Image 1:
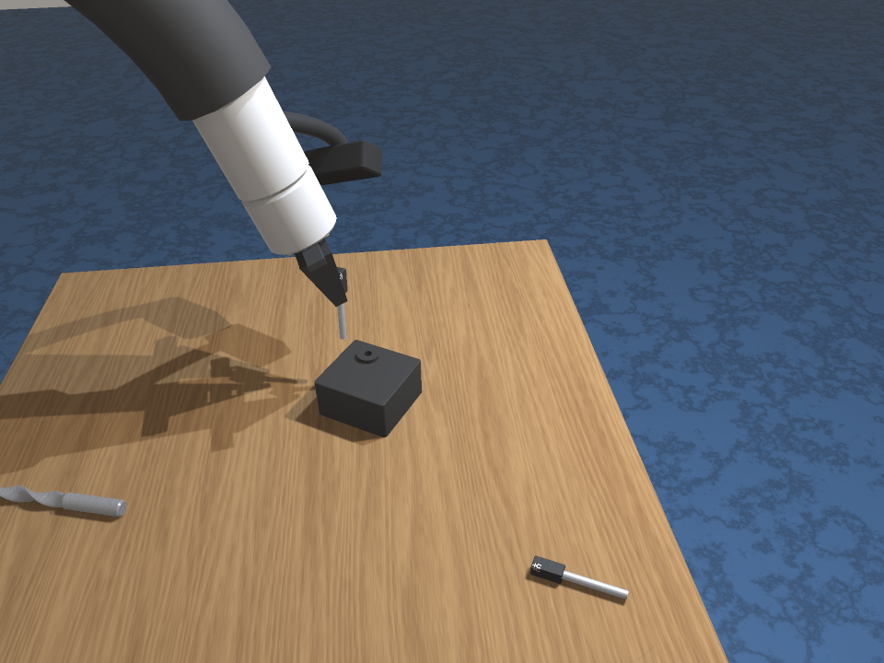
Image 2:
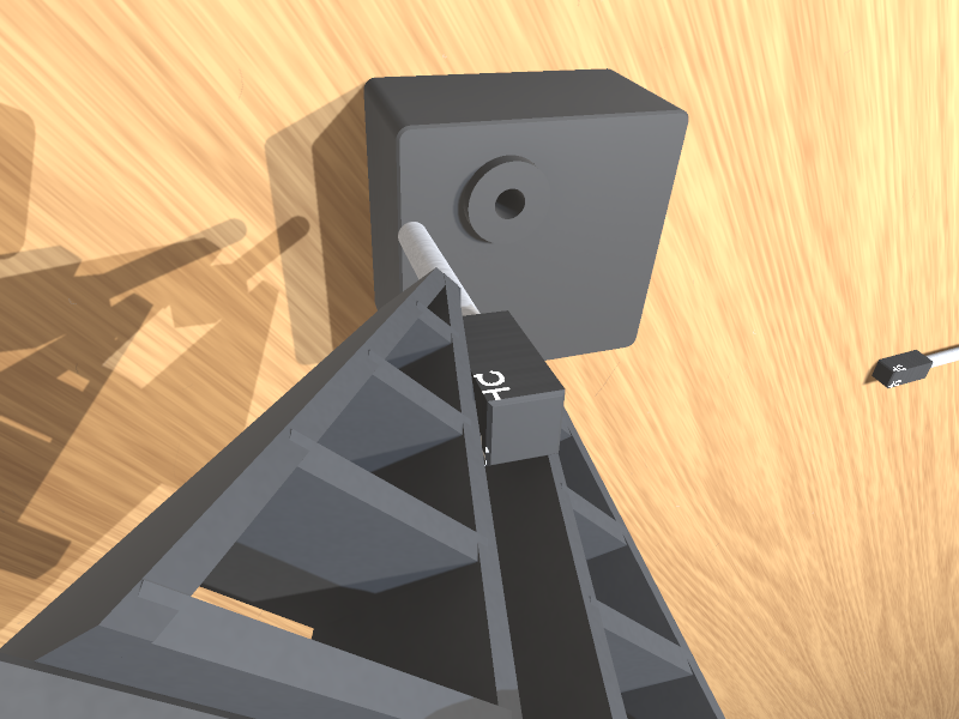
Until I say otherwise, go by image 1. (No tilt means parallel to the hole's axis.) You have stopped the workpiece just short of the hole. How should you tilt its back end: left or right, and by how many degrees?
Left, 2.2°
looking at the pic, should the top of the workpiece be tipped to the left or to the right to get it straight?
left
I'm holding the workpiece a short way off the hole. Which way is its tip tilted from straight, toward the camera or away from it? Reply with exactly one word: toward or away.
toward
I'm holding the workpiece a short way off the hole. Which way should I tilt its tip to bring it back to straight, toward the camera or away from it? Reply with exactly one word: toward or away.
away
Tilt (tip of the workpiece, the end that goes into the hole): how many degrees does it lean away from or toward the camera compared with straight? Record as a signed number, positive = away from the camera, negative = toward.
-6.2°
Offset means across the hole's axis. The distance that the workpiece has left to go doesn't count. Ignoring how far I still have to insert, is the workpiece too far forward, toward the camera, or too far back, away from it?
It's too far back.
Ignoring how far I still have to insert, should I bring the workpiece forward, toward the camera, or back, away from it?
I should bring it forward.
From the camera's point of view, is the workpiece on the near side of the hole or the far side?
The far side.
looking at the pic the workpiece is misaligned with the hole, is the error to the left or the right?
to the left
